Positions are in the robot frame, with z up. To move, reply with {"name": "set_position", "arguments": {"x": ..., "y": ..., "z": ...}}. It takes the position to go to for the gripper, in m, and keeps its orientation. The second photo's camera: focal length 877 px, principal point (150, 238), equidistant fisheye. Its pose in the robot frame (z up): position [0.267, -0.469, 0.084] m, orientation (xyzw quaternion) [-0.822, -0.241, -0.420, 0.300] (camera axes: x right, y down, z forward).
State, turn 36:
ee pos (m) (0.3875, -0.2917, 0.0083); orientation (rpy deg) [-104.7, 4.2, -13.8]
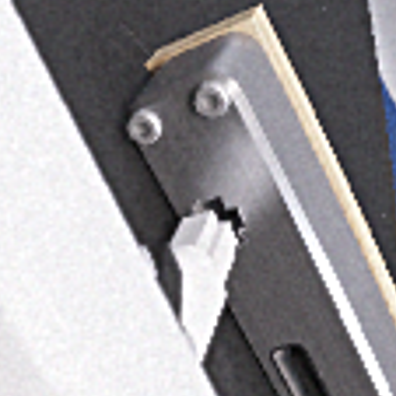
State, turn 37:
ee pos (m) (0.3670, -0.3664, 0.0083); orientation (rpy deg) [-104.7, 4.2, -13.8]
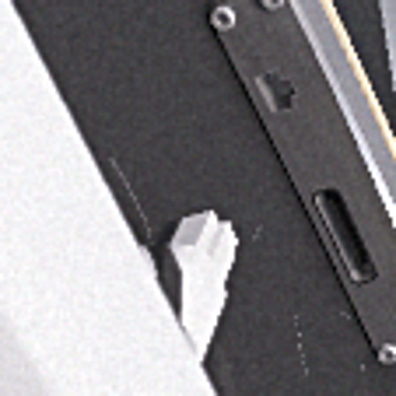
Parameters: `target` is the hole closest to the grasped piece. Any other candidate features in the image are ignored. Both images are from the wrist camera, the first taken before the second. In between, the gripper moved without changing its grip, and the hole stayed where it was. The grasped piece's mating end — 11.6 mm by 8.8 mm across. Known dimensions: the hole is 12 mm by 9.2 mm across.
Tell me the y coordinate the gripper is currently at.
-0.3664
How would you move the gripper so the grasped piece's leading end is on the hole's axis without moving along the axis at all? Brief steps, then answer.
Now at (0.3670, -0.3664, 0.0083)
Move by (0.0001, 0.0000, 0.0010)
x: 0.3670 + 0.0001 = 0.3671
y: -0.3664 + 0.0000 = -0.3664
z: 0.0083 + 0.0010 = 0.0093
So: {"name": "set_position", "arguments": {"x": 0.3671, "y": -0.3664, "z": 0.0093}}
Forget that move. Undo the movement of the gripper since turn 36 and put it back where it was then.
{"name": "set_position", "arguments": {"x": 0.3875, "y": -0.2917, "z": 0.0083}}
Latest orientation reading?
[-104.7, 4.2, -13.8]
